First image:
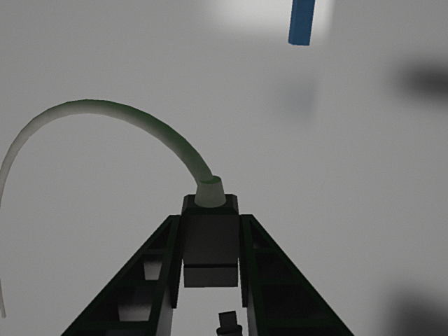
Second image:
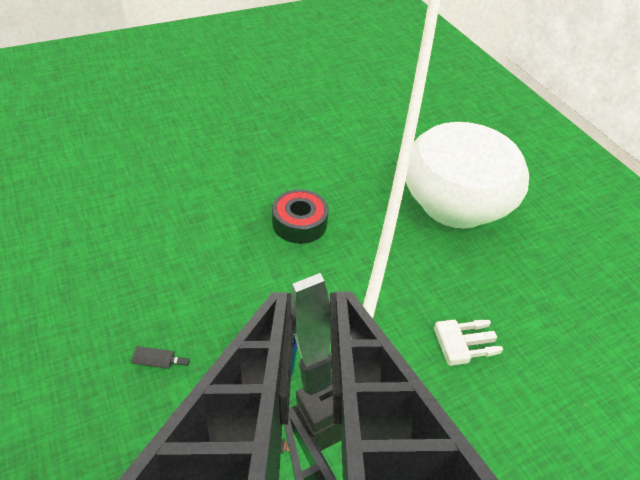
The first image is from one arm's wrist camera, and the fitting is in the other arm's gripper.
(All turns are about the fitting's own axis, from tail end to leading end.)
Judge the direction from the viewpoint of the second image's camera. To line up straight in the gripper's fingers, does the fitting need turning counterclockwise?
no
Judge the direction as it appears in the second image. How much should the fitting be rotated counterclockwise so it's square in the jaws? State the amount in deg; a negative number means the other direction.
-23
